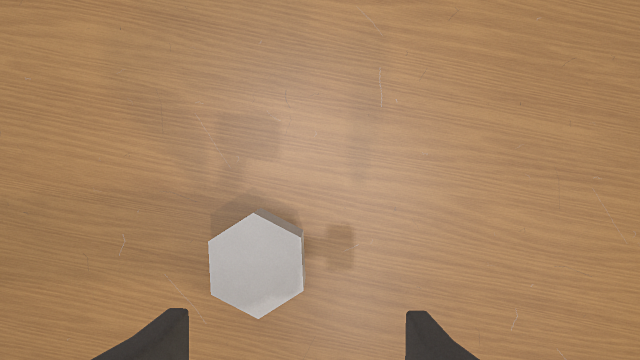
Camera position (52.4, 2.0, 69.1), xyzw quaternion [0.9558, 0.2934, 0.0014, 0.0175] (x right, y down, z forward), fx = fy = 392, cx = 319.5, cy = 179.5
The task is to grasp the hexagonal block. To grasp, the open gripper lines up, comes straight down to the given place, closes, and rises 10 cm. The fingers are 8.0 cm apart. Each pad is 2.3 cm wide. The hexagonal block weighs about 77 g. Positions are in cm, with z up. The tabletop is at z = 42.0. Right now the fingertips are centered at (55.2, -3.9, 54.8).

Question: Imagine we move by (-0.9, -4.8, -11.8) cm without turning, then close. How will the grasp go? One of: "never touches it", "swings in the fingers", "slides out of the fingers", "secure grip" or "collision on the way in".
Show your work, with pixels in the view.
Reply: Open fingertips: (198, 313) and (317, 314)
Their height above the table: 1.0 cm
Way in: clear.
The fingers overlap it by 1.9 cm from their tips.
They meet a corner or a slope.
That's too steep for friction to hold.
Answer: slides out of the fingers
